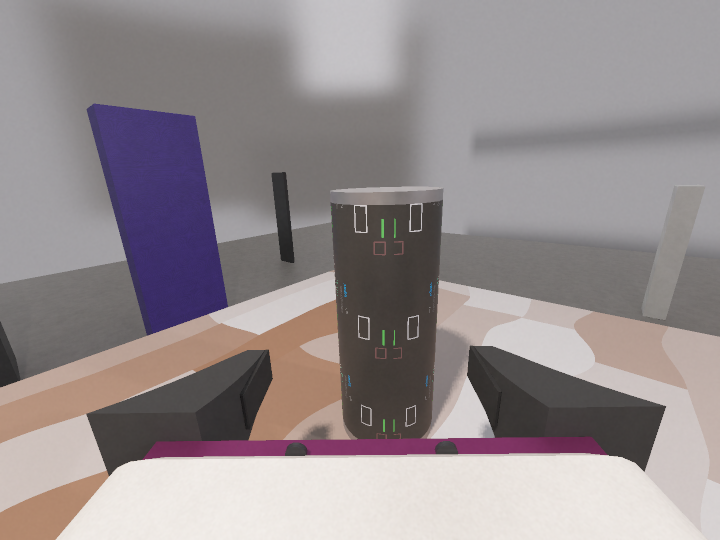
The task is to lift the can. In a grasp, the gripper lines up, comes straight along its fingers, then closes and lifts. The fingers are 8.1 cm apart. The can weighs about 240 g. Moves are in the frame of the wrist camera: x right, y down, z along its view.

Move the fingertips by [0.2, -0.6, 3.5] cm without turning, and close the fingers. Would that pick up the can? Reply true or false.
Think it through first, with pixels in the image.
Open fingertips: [294, 332] and [448, 329]
Their height above the table: 6.2 cm
Way in: clear.
The fingers overlap it by 2.0 cm from their tips.
Width at the pads: 4.9 cm
Once gripped, the pads press on it about 15° from head-on.
Weight: about 240 g
Center of mass: [386, 316]
The pads can hold that.
Answer: true

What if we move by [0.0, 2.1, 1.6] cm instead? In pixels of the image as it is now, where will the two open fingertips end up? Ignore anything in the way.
[281, 397] and [455, 395]

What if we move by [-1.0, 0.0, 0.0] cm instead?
[247, 363] and [443, 360]

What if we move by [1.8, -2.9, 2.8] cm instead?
[323, 289] and [484, 285]

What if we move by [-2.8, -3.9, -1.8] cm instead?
[178, 268] and [407, 263]

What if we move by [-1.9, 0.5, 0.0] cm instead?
[226, 376] and [422, 373]

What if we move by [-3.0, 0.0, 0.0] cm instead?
[198, 363] and [393, 360]

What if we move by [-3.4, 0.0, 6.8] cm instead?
[249, 330] and [376, 328]
